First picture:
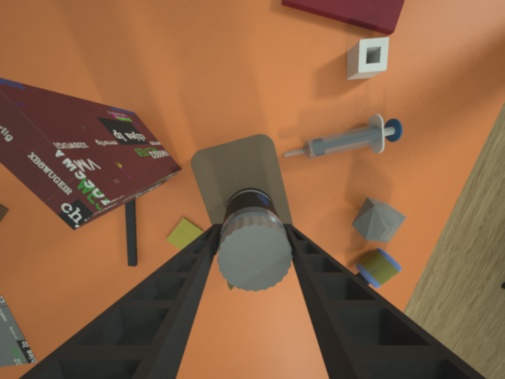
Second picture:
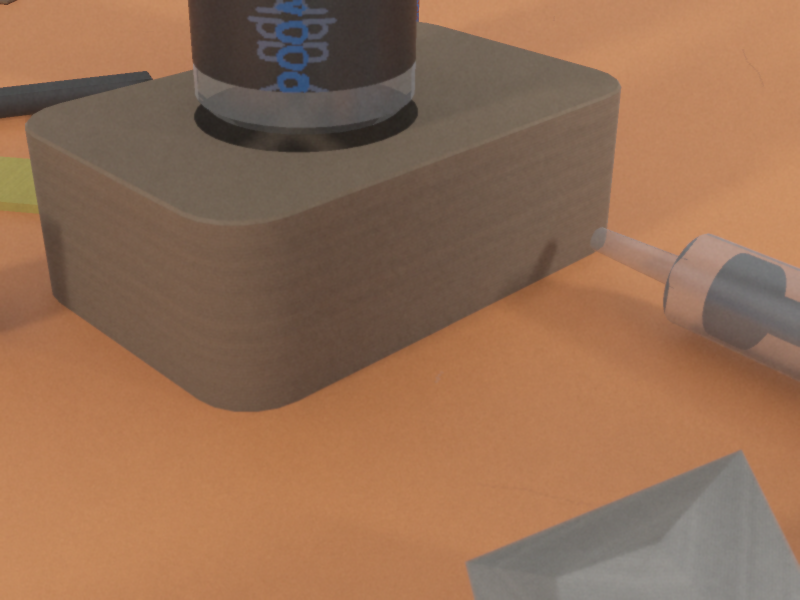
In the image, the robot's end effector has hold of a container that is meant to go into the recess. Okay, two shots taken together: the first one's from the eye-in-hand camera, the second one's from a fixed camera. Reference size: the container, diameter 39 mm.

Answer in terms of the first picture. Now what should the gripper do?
It's lined up and straight, so slide it straight in.
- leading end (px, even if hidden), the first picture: [250, 212]
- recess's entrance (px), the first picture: [250, 211]
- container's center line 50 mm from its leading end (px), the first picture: [253, 243]
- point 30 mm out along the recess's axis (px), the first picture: [251, 227]
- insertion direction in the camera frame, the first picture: [-0.03, -0.25, 0.97]
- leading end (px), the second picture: [306, 98]
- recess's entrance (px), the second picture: [306, 111]
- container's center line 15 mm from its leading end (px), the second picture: [303, 15]
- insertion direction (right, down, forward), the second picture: [0.00, 0.87, 0.49]
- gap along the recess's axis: 2 mm
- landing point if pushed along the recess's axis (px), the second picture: [306, 110]
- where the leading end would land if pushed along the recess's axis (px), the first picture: [250, 211]
